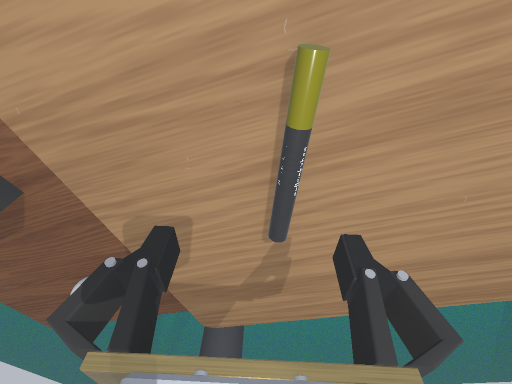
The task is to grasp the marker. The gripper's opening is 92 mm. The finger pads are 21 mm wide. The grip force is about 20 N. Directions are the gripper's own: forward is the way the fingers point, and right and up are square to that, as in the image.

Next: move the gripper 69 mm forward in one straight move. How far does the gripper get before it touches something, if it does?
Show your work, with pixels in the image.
Path of the gripper's tip: [256, 242] to [259, 174]
Height above the table: 56 mm to -13 mm
After 57 mm, a finger hits the table at [324, 175].
Answer: About 57 mm

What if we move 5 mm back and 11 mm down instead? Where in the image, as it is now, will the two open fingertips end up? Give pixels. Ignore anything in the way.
[178, 257] and [333, 264]

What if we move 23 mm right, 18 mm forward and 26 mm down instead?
[223, 244] and [354, 250]

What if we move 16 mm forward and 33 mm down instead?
[191, 252] and [320, 258]
